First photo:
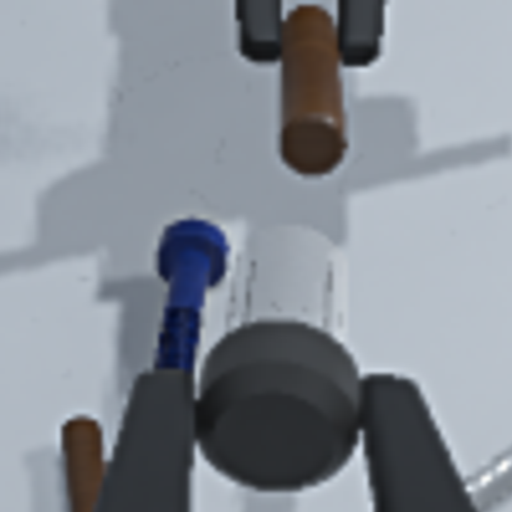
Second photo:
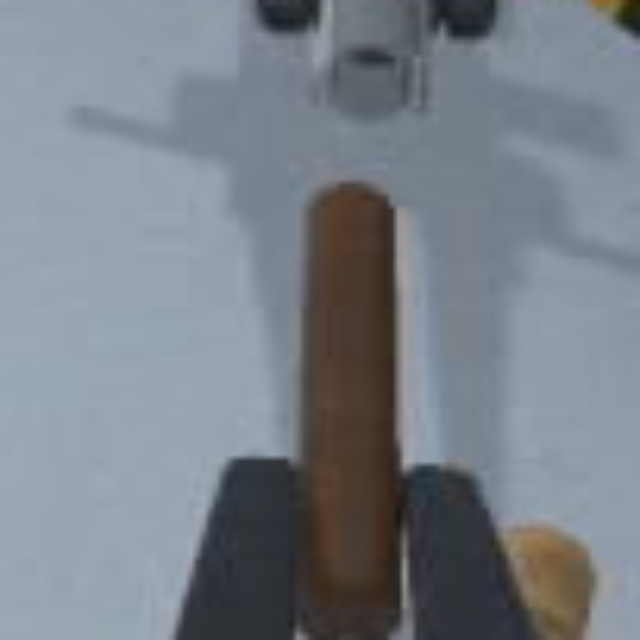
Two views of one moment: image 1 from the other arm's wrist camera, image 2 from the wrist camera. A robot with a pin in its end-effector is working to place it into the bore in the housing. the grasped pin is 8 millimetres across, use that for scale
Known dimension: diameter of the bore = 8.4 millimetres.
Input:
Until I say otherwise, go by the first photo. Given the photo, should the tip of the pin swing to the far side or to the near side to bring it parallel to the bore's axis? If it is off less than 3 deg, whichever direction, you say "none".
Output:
far side
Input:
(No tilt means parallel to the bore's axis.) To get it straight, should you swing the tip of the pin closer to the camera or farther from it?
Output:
farther
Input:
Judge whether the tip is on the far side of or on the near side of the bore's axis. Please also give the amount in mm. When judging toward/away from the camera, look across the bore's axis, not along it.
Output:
near side, 1.3 mm
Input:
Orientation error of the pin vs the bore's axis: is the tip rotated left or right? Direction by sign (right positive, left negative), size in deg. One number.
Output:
2.2
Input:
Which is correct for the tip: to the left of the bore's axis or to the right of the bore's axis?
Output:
right
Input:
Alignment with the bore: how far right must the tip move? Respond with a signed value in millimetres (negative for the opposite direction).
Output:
-1.0
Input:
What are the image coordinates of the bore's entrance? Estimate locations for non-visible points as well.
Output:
(291, 273)
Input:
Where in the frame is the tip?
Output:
(312, 146)
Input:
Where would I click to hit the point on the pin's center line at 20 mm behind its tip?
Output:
(311, 91)
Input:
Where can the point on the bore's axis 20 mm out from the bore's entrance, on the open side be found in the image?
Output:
(300, 179)
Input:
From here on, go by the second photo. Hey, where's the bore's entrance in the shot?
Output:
(370, 91)
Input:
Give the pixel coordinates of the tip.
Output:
(350, 213)
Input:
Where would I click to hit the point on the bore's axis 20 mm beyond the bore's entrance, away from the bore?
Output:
(363, 193)
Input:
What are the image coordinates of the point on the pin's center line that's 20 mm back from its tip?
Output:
(349, 366)
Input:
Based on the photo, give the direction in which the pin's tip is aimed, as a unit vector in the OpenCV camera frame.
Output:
[0.01, -0.58, 0.81]
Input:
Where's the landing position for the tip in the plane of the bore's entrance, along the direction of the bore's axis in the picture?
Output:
(360, 79)
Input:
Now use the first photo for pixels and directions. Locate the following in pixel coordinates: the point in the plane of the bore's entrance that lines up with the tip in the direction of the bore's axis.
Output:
(302, 263)
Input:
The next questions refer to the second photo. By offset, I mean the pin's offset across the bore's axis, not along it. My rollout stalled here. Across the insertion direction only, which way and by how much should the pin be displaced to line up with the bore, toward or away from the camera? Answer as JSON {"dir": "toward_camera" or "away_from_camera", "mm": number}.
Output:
{"dir": "away_from_camera", "mm": 1.3}
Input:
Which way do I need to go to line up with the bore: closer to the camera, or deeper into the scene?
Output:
Deeper into the scene.
